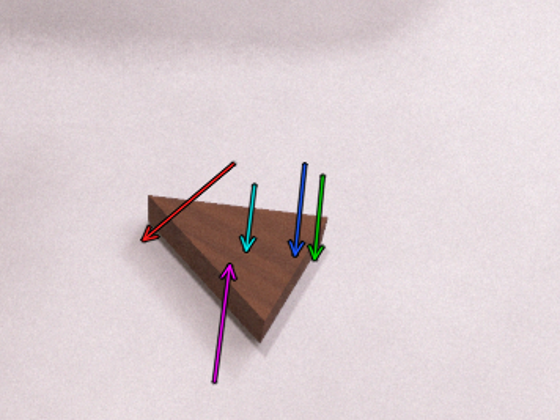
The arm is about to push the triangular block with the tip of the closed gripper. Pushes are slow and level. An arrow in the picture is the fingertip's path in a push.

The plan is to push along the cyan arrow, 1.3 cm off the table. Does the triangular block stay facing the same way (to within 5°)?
Yes.
